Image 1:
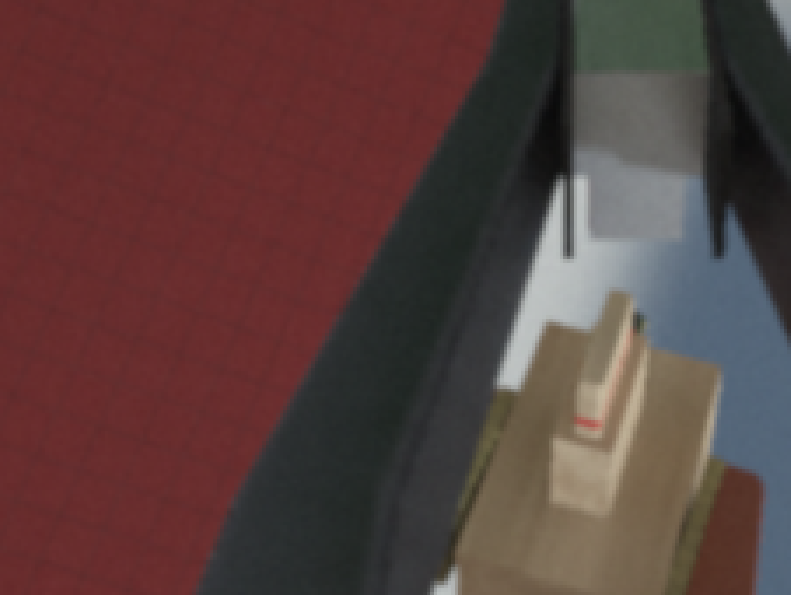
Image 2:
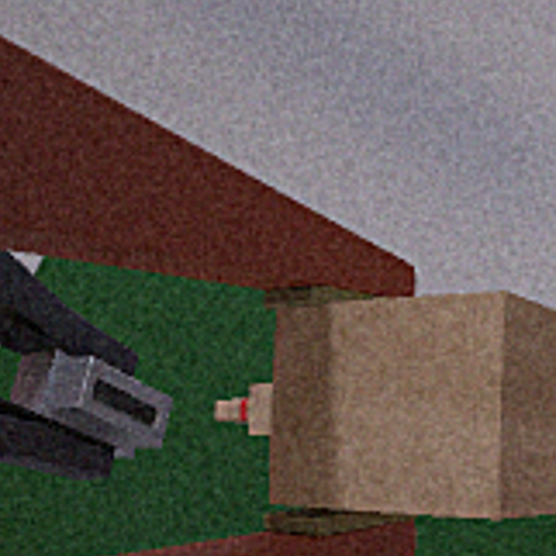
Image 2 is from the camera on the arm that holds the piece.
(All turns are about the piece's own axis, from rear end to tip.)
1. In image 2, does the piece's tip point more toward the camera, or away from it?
away
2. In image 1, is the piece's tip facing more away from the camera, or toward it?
toward
